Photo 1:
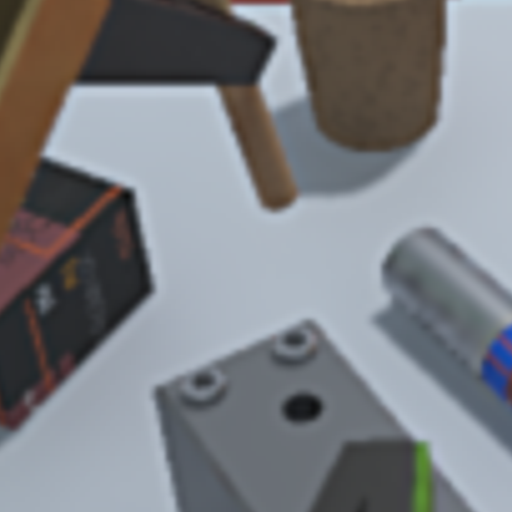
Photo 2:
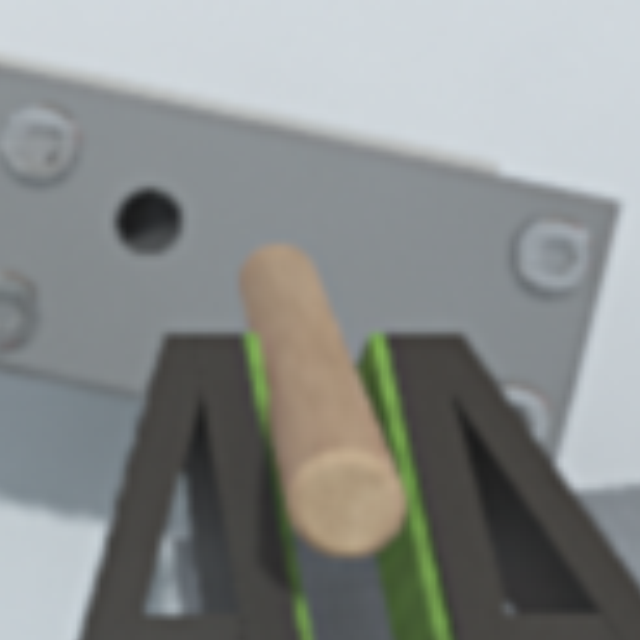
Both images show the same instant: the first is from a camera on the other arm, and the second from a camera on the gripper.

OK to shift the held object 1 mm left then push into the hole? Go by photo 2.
Not yet. Swing the held object's rear end 11° right and 5° toward the top of the picture, pivoting on its tip. Then make that move, and guide it straight in.
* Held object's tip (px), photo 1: [280, 201]
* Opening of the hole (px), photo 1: [302, 408]
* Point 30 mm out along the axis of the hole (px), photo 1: [281, 240]
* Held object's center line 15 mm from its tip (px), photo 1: [243, 99]
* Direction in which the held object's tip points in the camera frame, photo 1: [0.20, 0.76, 0.62]
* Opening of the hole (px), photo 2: [149, 222]
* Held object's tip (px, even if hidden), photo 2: [277, 280]
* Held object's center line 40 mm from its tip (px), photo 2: [339, 480]
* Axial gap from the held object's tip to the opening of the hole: 37 mm
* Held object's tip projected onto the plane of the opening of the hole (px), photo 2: [159, 222]
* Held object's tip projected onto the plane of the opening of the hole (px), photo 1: [306, 411]
